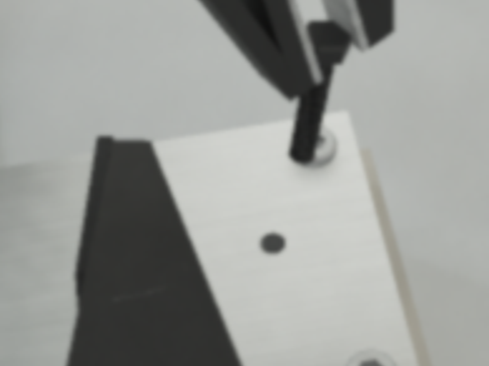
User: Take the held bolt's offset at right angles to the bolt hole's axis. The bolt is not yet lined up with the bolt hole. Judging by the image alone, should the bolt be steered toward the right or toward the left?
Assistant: Toward the left

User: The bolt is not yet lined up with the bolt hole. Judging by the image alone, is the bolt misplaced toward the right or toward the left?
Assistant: Toward the right

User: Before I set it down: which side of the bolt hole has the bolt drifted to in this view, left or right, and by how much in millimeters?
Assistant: Right, 3.8 millimeters

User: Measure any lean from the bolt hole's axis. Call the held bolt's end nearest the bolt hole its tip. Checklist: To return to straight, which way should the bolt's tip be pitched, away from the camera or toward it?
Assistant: The tip should be pitched 8° away from the camera.

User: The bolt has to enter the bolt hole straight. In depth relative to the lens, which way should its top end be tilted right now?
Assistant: Toward the lens

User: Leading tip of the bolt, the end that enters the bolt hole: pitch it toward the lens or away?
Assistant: Away

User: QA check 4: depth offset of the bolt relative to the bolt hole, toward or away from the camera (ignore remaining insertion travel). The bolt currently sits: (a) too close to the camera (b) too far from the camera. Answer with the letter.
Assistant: a

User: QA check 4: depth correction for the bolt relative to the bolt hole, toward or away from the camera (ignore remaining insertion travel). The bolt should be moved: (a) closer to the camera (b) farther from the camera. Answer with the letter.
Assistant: b

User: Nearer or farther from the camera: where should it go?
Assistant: farther

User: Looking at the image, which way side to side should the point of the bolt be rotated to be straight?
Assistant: Right

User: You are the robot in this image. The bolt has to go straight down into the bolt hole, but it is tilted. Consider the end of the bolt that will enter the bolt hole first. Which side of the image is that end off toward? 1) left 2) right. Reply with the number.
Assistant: 1

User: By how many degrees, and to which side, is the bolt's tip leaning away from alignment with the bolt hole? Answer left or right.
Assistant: 11 degrees, left
